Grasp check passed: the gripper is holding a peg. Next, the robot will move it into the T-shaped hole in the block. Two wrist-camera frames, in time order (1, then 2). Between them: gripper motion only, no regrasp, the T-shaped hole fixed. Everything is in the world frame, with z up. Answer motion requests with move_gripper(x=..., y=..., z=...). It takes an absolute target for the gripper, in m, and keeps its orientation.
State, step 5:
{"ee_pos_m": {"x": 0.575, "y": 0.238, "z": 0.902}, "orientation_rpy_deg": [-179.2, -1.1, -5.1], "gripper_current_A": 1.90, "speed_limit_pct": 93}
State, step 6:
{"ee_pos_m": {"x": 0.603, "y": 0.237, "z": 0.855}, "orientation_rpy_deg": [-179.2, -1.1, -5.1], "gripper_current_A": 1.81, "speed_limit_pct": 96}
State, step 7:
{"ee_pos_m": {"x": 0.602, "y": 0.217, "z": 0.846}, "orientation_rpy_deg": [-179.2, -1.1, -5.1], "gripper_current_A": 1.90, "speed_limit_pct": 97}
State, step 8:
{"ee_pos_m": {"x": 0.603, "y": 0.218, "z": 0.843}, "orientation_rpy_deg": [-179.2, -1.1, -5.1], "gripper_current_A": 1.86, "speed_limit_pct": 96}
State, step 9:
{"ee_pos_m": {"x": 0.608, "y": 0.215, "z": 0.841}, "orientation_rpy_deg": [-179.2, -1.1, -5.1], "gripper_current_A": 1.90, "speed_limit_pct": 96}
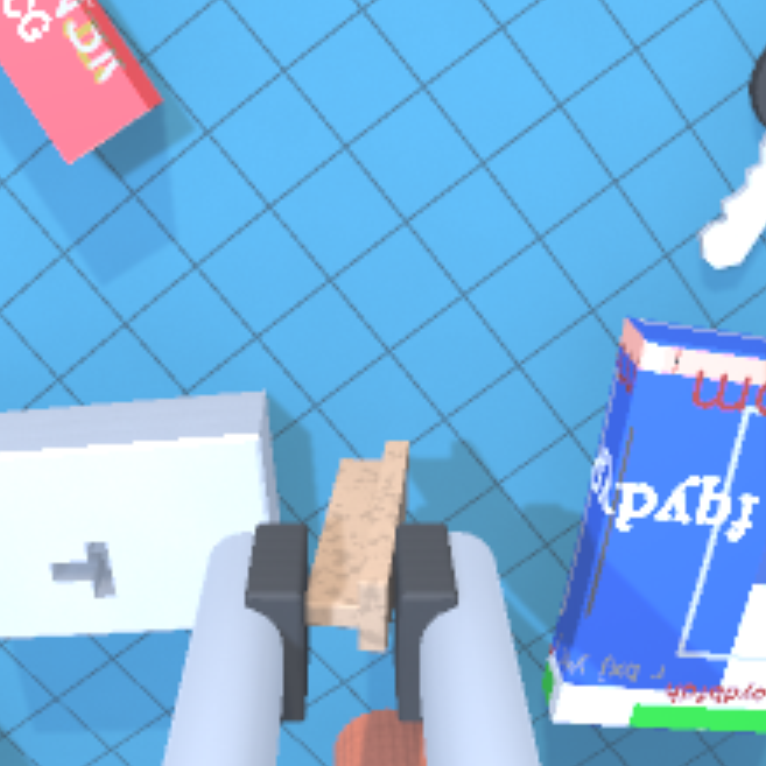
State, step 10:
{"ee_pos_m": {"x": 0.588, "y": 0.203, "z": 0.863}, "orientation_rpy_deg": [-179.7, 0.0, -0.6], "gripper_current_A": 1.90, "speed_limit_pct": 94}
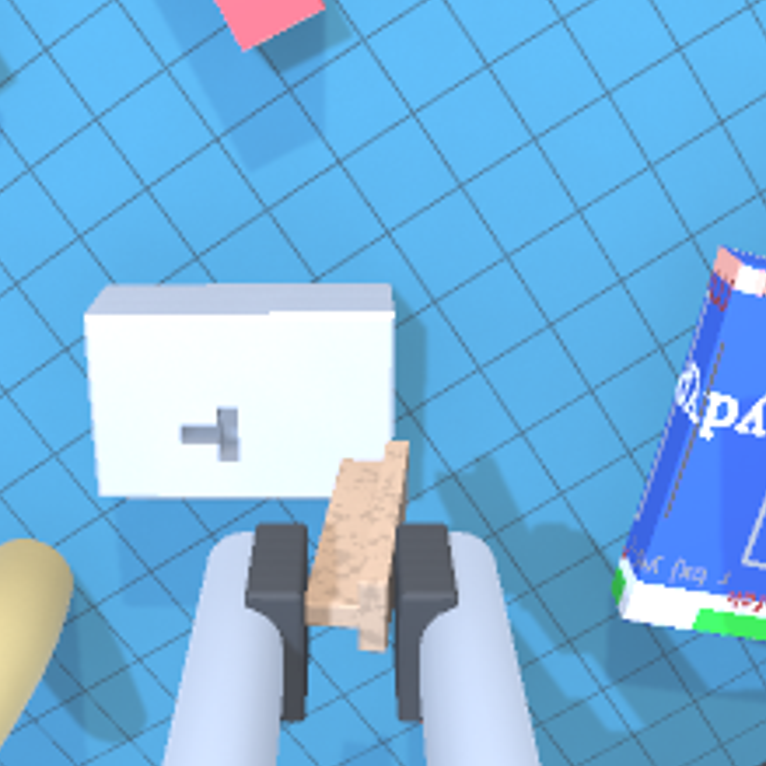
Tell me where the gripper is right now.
{"x": 0.588, "y": 0.203, "z": 0.863}
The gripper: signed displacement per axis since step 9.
{"x": -0.020, "y": -0.012, "z": 0.022}
